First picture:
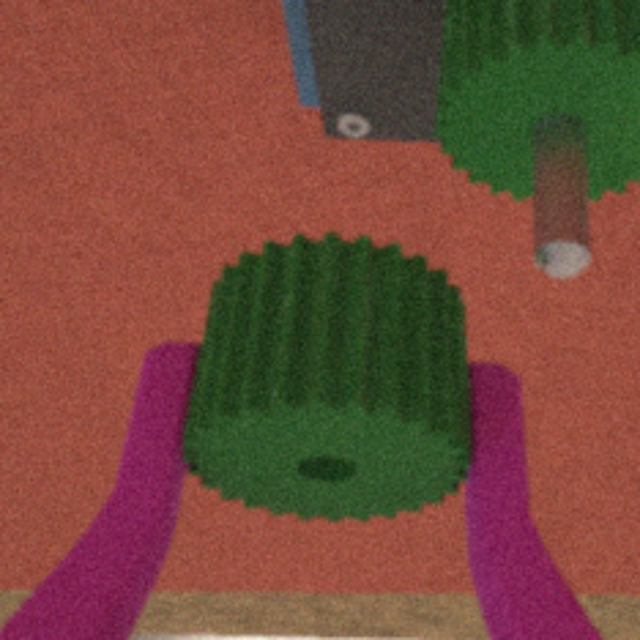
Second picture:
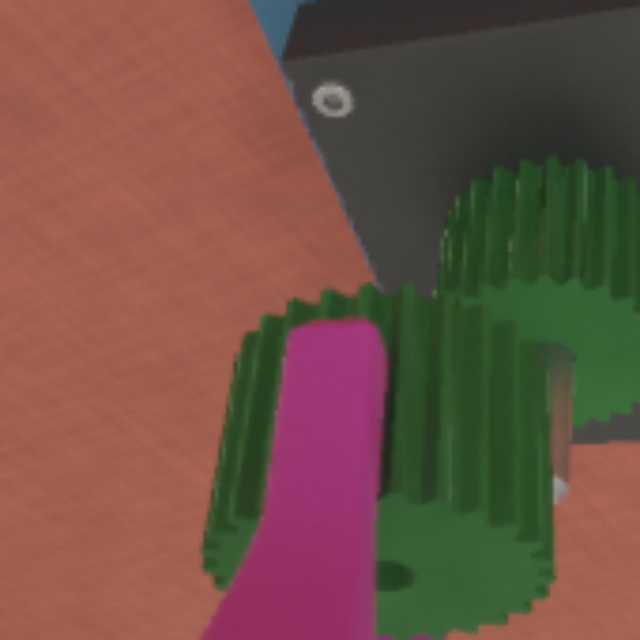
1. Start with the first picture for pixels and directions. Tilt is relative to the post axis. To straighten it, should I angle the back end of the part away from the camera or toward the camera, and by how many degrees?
Away from the camera, 4 degrees
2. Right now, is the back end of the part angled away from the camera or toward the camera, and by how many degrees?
Toward the camera, 4 degrees
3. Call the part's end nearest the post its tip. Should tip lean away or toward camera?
toward
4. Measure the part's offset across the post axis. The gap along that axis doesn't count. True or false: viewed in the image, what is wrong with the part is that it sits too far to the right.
False
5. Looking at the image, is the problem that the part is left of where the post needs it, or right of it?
It's left of it.
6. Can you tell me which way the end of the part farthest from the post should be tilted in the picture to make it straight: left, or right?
Left
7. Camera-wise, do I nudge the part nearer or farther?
nearer
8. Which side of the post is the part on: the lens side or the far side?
the far side
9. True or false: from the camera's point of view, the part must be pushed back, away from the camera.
False
